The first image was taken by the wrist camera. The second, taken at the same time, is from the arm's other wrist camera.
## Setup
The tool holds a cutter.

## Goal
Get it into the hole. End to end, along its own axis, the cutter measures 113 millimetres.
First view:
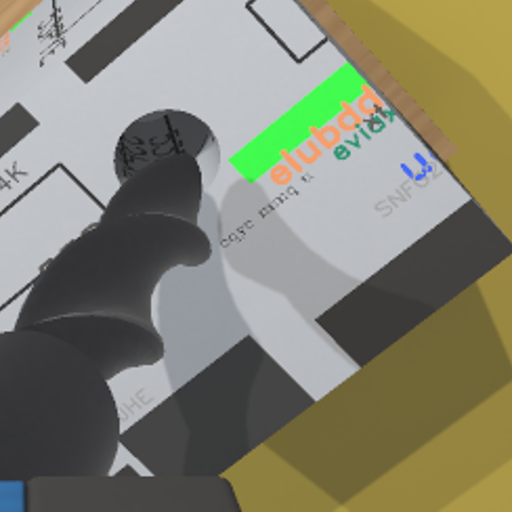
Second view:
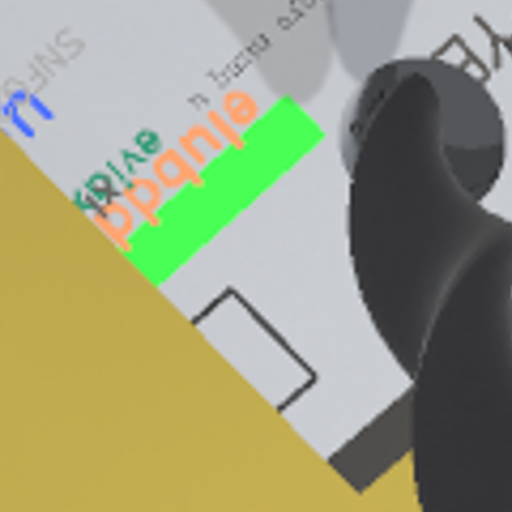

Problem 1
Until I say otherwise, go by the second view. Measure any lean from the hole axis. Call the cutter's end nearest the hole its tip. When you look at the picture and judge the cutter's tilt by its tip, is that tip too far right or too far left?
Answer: The tip is too far left.
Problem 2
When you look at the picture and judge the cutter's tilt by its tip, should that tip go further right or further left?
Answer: The tip should go further right.
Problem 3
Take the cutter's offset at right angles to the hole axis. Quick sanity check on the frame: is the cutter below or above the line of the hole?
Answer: Above
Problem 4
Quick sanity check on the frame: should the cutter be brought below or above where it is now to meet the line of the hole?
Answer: Below
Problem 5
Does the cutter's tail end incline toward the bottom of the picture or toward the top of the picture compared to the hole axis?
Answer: Down
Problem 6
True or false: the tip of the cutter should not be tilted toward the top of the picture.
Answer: True
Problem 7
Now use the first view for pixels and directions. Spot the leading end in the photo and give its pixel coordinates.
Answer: (176, 202)
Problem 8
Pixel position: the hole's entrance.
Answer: (167, 159)
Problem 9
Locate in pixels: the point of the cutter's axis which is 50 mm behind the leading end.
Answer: (77, 350)
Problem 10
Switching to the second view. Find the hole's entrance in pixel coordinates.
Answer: (422, 140)
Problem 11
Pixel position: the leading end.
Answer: (403, 146)
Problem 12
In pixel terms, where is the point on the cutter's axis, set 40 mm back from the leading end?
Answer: (496, 412)
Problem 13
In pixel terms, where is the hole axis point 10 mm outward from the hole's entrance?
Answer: (402, 167)
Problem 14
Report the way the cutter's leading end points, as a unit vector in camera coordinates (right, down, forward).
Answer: [-0.28, -0.48, 0.83]
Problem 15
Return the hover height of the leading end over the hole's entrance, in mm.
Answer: 9.2 mm
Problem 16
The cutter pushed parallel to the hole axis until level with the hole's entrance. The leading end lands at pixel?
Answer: (421, 122)
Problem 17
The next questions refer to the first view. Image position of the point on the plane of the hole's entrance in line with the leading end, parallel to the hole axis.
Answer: (167, 169)
